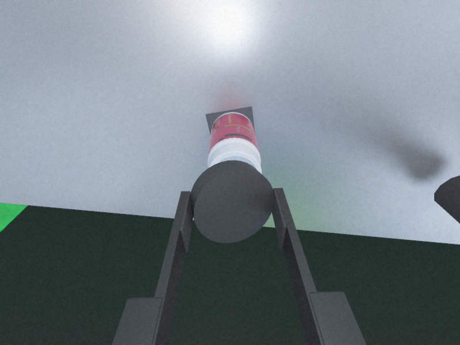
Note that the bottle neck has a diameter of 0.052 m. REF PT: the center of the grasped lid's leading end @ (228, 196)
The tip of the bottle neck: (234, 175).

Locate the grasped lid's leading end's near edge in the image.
(224, 160)

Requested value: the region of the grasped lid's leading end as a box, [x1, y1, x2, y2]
[190, 160, 263, 228]

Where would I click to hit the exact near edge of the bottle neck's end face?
(234, 152)

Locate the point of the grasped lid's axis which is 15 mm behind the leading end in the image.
(235, 207)

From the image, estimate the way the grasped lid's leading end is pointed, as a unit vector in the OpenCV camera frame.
[-0.30, -0.39, 0.87]

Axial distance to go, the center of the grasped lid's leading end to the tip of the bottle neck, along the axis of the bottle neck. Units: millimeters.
52 mm

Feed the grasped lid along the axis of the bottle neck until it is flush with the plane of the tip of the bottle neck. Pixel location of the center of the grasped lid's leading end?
(228, 159)

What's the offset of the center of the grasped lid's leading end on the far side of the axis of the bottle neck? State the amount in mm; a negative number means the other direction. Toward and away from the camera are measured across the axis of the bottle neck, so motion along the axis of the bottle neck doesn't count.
-18

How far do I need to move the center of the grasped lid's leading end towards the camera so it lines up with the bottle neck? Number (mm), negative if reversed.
-18

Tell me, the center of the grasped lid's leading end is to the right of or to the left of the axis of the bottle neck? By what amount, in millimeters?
Left, 6 mm

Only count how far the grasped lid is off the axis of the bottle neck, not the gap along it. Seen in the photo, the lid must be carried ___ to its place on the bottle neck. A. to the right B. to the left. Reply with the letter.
A

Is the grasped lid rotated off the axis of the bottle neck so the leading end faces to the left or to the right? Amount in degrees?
Left, 17 degrees

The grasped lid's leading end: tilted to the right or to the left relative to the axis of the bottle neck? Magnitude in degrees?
Left, 17 degrees

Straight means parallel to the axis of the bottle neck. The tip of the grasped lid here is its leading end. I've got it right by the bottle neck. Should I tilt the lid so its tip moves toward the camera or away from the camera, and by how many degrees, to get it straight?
Tip toward the camera, 11°
